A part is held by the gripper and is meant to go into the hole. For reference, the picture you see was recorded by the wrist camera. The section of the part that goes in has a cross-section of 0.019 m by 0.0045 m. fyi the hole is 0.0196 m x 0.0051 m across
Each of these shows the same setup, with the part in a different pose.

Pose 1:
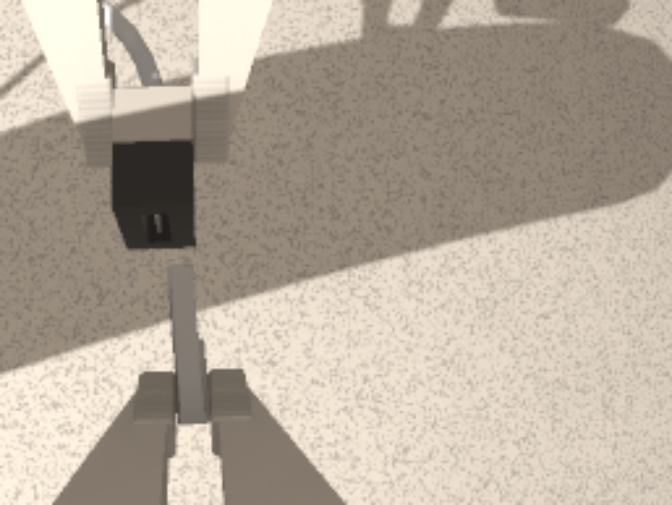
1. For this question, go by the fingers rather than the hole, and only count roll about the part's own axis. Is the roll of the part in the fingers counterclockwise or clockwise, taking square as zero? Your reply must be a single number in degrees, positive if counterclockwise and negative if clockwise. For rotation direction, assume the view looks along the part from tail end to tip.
-3

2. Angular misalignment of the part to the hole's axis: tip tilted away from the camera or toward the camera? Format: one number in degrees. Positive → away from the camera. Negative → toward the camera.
-3

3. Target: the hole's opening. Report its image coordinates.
[157, 229]

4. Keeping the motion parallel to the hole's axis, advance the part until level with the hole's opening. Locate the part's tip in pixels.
[178, 228]

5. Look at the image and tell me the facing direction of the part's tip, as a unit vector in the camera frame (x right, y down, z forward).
[-0.09, -0.99, 0.12]

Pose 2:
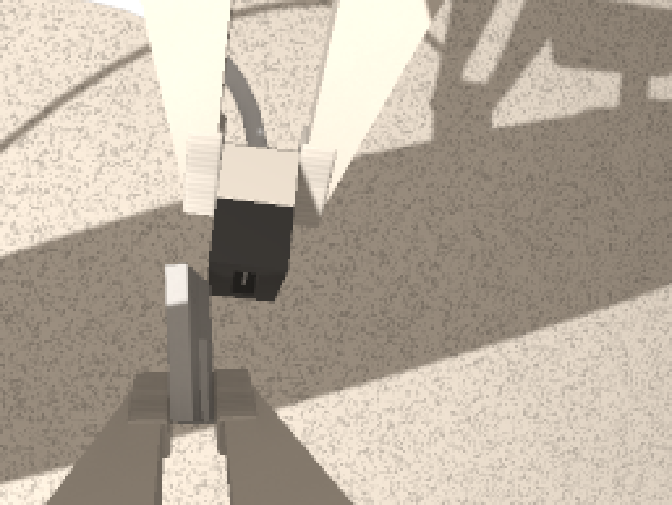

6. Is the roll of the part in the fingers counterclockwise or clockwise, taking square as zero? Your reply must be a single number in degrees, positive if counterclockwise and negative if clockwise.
13

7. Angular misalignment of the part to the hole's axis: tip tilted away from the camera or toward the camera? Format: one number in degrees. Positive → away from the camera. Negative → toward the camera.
0

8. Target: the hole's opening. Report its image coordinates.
[244, 283]

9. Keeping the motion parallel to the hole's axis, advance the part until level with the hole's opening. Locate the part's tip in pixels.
[189, 270]

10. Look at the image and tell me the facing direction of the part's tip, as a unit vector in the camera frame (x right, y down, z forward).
[-0.06, -0.98, 0.17]
